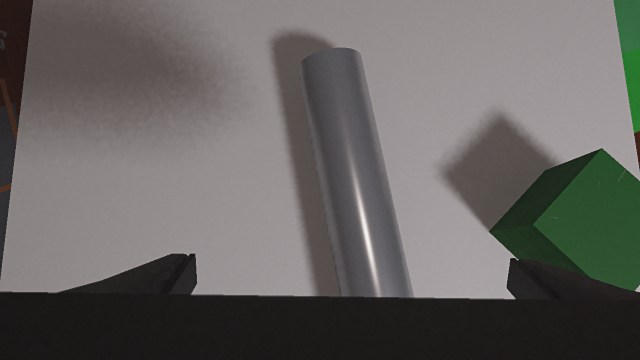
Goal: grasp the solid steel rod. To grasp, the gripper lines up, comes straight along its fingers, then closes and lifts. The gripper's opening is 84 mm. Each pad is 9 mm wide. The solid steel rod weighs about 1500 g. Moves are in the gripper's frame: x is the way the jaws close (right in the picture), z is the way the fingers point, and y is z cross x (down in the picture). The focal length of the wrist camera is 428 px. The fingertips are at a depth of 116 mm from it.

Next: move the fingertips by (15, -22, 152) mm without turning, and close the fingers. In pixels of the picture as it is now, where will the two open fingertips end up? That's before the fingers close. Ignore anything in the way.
(290, 121) and (429, 124)

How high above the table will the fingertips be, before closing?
15 mm

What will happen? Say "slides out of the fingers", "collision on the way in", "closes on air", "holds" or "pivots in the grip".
pivots in the grip

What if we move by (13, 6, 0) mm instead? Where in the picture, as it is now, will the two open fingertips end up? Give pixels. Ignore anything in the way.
(247, 288) and (553, 292)

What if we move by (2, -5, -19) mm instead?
(183, 287) and (556, 292)

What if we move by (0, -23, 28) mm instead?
(216, 162) and (480, 167)
